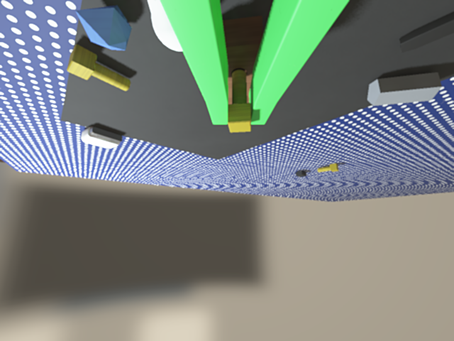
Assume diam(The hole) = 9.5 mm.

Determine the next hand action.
It's lined up and straight, so slide it straight in.
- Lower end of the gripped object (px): (239, 74)
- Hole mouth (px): (239, 73)
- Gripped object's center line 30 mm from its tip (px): (239, 120)
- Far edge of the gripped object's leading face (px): (239, 78)
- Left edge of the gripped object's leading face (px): (233, 74)
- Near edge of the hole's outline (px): (238, 67)
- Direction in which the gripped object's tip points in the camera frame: [0.00, -0.97, 0.25]
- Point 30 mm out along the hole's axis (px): (239, 120)
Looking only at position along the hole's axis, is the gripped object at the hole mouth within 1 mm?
Yes
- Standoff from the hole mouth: 0.2 mm
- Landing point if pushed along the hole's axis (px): (239, 73)
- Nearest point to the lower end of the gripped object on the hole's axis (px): (239, 74)
